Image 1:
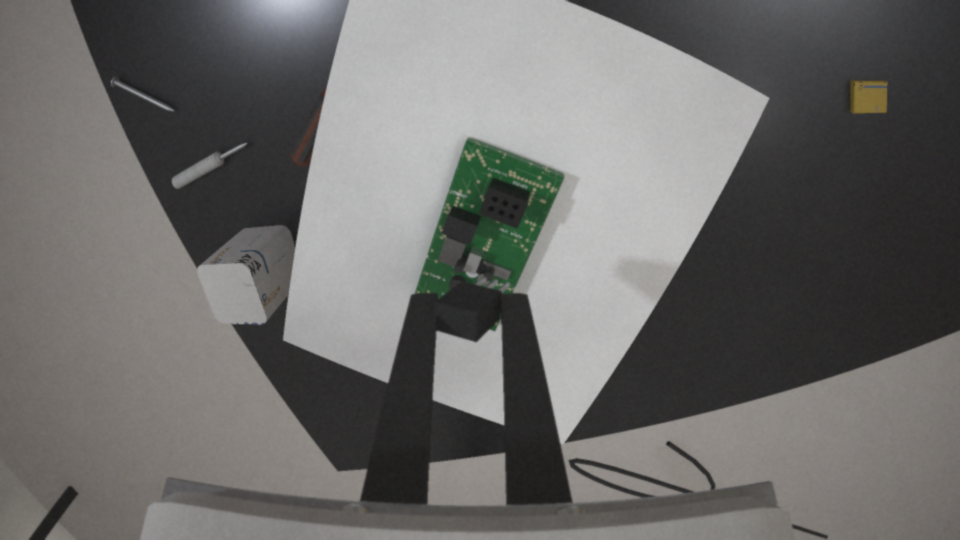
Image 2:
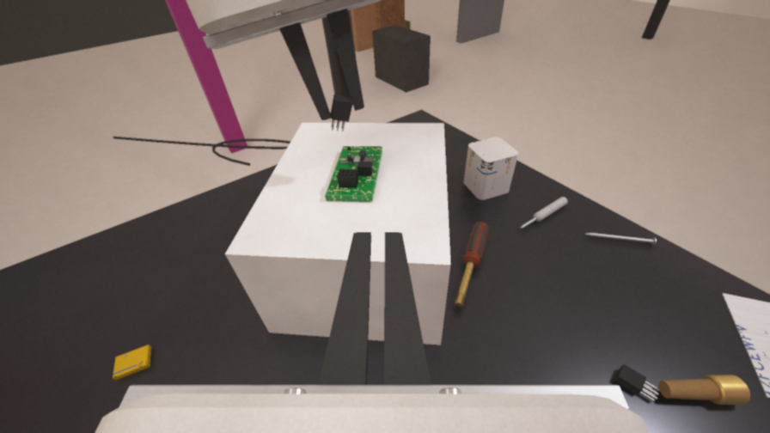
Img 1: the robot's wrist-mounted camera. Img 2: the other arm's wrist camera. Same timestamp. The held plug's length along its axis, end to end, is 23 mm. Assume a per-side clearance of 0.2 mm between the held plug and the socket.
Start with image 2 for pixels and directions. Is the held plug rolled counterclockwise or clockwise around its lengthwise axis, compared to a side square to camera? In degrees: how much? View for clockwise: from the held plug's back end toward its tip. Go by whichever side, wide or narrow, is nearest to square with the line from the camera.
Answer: Can't tell exactly from this view: probably between 11° clockwise and 24° counterclockwise. I'd look again from closer, or from another side.
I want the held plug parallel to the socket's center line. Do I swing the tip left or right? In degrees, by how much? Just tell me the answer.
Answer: Right, 18°
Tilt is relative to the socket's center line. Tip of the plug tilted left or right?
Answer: Left
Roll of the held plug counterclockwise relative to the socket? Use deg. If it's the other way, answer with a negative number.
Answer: 19
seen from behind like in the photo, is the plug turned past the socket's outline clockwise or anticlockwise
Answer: anticlockwise
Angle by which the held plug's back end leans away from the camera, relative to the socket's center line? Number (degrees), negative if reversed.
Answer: -6
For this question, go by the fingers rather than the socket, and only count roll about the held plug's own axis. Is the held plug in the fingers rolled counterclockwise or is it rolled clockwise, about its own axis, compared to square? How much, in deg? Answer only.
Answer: Clockwise, 3°
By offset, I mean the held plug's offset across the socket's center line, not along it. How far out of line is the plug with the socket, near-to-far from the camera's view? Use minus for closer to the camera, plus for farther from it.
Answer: +11.4 mm
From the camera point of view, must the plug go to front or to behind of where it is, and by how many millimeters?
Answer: To front, 11.4 mm
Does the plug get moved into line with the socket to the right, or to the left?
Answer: right
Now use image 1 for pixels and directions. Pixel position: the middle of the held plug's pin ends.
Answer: (495, 287)
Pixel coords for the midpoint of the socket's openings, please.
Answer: (503, 208)
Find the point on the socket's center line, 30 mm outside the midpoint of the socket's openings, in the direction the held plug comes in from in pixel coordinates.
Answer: (490, 251)
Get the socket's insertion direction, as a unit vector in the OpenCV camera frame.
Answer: [0.15, -0.48, 0.86]
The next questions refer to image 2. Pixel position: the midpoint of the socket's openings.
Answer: (347, 173)
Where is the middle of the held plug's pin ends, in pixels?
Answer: (337, 129)
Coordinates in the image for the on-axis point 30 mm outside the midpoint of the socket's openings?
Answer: (341, 135)
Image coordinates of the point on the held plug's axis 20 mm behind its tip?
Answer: (342, 102)
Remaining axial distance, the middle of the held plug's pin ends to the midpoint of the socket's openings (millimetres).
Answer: 29.4 mm
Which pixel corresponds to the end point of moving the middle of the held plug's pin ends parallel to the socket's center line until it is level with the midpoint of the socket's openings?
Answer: (343, 164)
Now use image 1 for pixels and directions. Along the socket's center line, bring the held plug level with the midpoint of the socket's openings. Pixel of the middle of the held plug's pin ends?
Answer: (506, 241)
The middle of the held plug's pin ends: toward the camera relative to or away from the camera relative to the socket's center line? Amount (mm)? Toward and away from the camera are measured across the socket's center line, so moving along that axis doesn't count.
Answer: Away, 10.9 mm
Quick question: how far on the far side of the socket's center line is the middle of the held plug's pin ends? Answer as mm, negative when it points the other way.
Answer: 10.9
